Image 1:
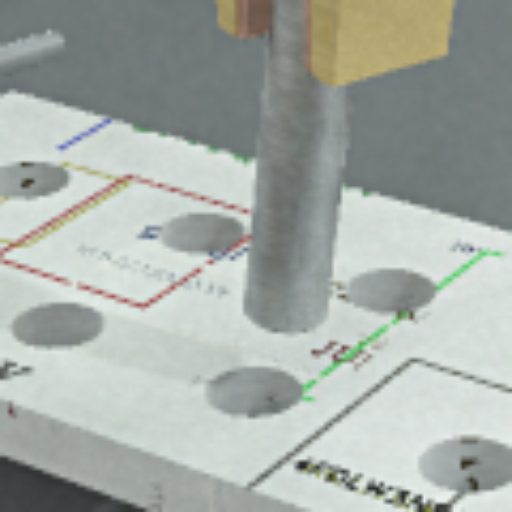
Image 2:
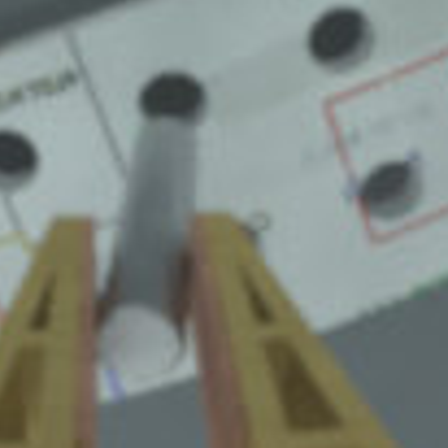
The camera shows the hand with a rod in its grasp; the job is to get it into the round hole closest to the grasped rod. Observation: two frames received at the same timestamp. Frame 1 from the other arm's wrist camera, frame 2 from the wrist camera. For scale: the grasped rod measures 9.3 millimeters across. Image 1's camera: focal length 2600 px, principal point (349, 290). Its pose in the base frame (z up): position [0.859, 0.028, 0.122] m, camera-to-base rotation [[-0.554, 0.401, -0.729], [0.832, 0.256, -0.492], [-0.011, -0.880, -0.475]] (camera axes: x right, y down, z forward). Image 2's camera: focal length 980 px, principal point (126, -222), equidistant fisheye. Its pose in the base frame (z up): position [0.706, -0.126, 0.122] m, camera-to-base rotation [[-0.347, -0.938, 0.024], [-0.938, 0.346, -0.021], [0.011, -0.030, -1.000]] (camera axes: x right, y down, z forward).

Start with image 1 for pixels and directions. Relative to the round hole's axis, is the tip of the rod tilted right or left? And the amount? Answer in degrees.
6 degrees left
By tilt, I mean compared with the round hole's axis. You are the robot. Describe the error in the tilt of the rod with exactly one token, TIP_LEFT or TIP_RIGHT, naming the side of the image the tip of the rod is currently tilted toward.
TIP_LEFT
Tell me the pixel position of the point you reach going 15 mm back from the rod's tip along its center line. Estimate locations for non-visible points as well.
(297, 194)
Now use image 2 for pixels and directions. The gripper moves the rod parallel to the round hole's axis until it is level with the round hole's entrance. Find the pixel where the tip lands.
(163, 125)
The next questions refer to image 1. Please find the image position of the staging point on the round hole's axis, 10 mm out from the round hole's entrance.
(251, 312)
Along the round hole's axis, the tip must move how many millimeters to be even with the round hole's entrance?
9.3 mm
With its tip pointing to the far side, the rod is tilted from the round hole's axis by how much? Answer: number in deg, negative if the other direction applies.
+3
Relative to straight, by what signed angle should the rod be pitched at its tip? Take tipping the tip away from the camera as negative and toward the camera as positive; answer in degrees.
+3°
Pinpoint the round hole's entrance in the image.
(254, 391)
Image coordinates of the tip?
(284, 314)
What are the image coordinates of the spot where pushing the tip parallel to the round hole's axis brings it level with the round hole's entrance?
(286, 387)
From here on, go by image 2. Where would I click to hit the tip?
(166, 144)
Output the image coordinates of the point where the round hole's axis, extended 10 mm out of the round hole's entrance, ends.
(177, 124)
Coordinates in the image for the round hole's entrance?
(173, 104)
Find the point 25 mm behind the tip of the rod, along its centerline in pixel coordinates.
(155, 224)
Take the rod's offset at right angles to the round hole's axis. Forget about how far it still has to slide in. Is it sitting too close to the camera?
No
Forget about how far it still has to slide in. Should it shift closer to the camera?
Yes
